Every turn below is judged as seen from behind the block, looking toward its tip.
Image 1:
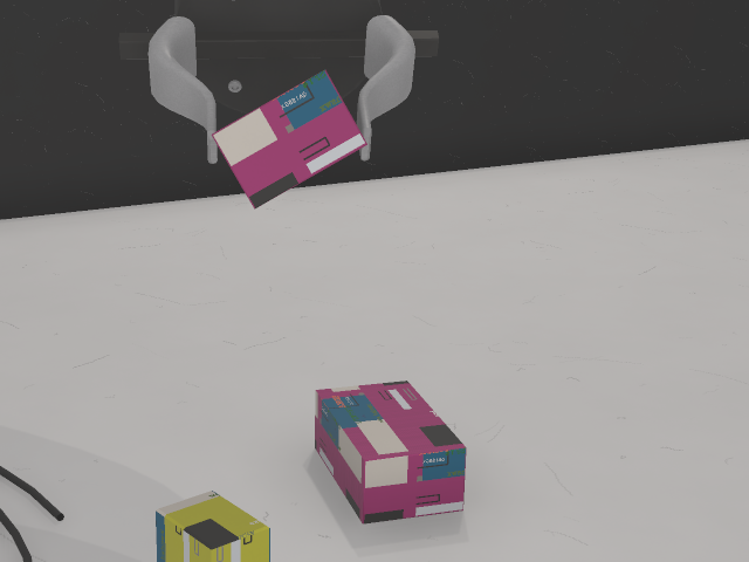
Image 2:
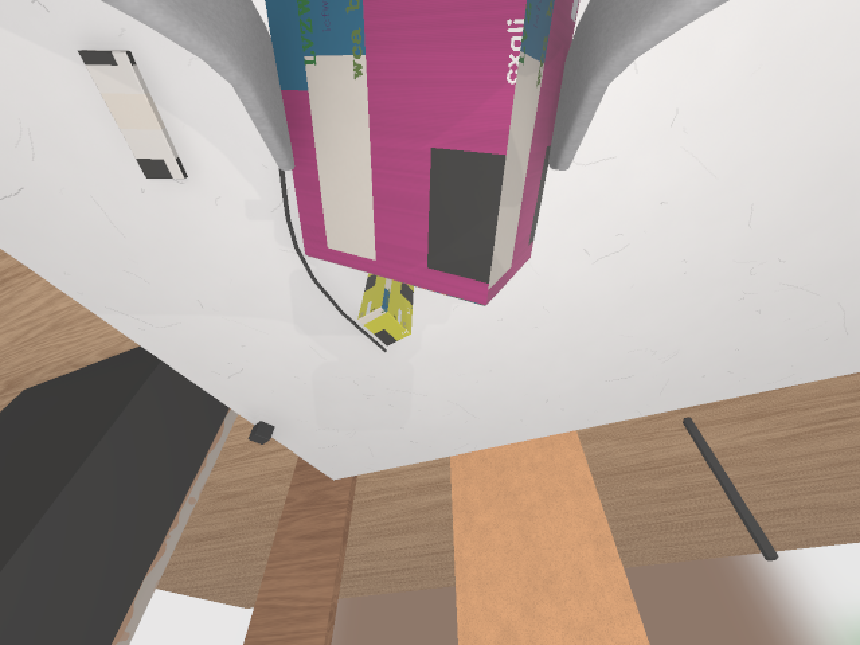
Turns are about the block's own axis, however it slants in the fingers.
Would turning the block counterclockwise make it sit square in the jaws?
yes
